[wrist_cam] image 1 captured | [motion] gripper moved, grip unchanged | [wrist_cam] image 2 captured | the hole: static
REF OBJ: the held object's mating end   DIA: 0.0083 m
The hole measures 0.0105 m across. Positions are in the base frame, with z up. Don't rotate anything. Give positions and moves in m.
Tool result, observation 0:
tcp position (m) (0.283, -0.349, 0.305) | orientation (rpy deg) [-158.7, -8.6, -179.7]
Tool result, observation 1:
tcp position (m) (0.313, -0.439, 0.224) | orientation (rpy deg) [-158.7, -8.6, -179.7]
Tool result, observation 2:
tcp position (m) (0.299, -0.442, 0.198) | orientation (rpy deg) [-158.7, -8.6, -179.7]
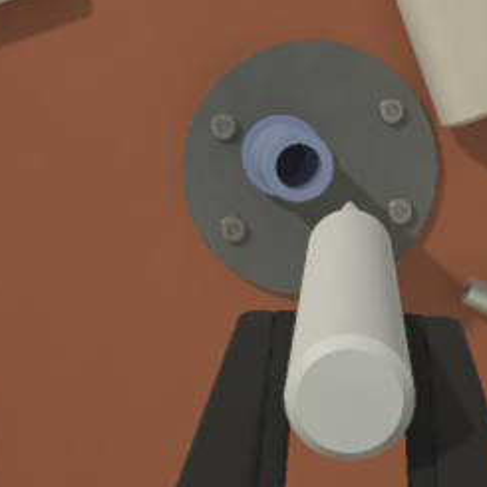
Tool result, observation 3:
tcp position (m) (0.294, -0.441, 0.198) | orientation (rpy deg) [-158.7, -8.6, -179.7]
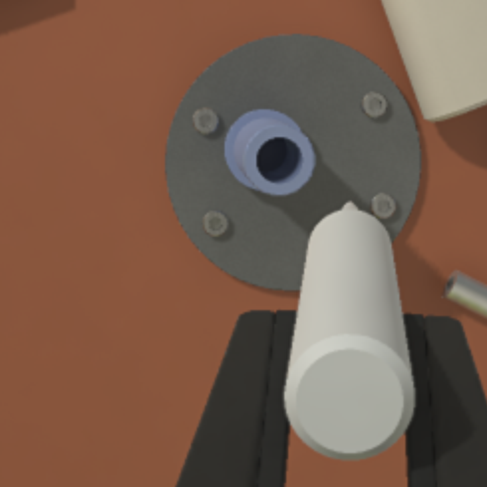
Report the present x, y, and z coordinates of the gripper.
(0.294, -0.441, 0.198)
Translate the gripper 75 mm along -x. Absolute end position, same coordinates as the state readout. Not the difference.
(0.219, -0.441, 0.198)
